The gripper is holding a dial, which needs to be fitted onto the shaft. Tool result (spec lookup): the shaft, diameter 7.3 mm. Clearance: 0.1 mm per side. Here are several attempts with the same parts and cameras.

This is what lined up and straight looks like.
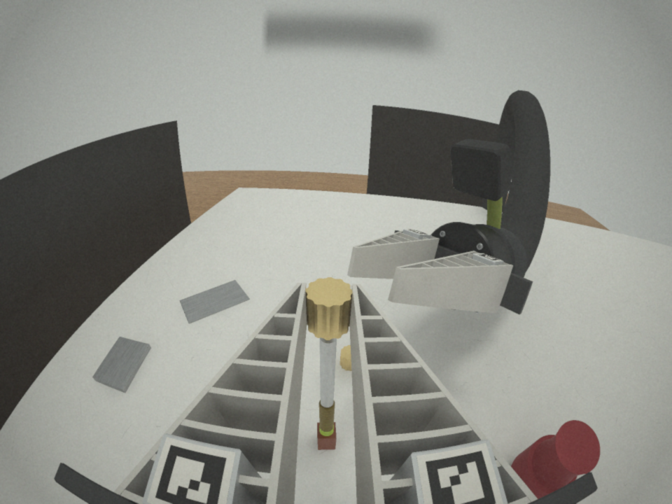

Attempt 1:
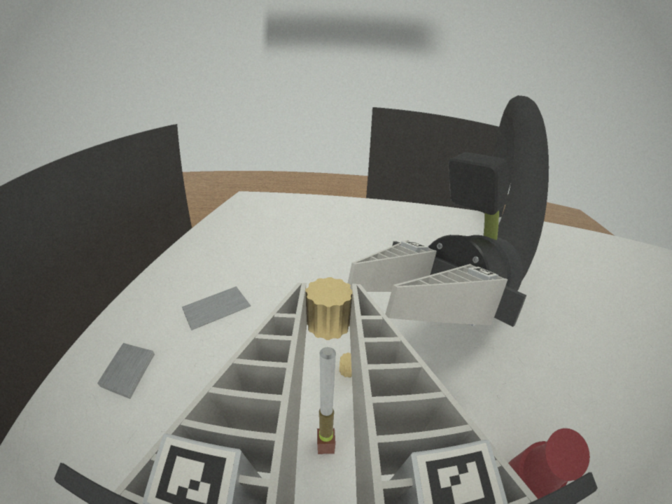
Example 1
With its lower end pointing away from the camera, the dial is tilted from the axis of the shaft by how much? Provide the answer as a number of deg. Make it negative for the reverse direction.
0
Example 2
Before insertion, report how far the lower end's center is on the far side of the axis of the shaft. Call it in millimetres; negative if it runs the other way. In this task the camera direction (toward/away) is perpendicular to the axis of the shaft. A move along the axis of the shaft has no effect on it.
0.0
